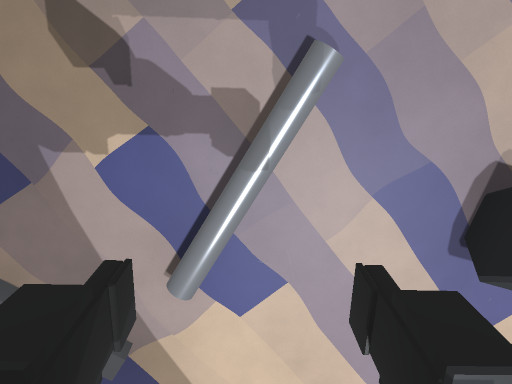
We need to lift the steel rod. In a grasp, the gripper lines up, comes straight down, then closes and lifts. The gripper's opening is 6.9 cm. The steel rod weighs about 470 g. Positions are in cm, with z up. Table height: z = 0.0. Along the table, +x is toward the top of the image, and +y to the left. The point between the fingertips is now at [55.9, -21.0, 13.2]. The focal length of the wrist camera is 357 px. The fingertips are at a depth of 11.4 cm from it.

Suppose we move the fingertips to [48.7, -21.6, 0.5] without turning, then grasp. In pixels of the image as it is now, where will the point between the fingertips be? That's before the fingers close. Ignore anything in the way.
[256, 282]

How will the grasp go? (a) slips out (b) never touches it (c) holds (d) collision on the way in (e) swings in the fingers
d
